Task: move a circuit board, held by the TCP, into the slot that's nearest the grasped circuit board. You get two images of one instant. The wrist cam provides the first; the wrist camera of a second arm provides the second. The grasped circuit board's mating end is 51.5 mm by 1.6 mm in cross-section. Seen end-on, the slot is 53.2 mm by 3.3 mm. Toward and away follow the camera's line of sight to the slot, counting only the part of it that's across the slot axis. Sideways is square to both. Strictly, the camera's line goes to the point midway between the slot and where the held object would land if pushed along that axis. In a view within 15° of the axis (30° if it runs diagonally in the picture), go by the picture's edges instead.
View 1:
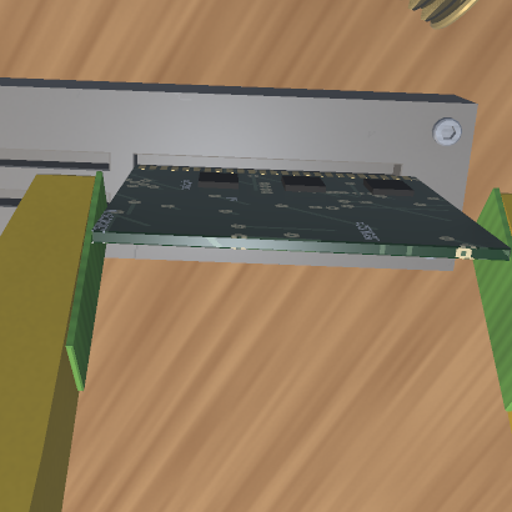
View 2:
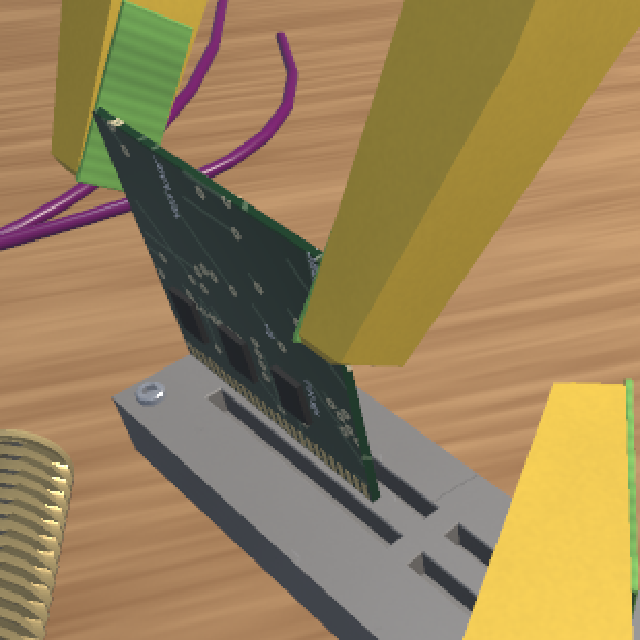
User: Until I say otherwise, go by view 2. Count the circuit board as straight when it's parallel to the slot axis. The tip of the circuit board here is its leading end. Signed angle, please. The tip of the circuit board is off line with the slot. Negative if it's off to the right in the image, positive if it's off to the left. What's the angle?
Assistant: -2°
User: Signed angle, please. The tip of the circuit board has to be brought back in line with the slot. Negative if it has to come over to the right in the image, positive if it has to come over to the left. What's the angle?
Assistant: 2°
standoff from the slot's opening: 11.0 mm
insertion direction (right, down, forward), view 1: [0.02, -0.30, 0.95]
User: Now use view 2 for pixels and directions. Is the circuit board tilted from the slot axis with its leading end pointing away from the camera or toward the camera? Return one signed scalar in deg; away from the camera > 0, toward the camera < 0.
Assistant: 2
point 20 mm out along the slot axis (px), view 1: (275, 192)
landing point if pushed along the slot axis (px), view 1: (269, 162)
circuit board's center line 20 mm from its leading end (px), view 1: (282, 197)
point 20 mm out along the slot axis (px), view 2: (274, 380)
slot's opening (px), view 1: (267, 167)
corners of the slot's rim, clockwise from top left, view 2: (205, 397), (220, 388), (401, 535), (386, 547)
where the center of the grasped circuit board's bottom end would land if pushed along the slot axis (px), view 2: (290, 463)
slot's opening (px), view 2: (296, 461)
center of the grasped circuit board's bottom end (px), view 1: (274, 174)
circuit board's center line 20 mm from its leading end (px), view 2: (249, 333)
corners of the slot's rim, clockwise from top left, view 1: (134, 154), (401, 164), (399, 180), (134, 170)
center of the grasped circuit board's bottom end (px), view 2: (278, 420)
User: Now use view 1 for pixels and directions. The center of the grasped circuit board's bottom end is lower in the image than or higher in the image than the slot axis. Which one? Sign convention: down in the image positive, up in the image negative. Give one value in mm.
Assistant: -1.1
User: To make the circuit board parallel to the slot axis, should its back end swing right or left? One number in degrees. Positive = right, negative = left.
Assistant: 1
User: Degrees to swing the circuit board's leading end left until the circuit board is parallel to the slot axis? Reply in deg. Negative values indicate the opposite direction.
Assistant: 1
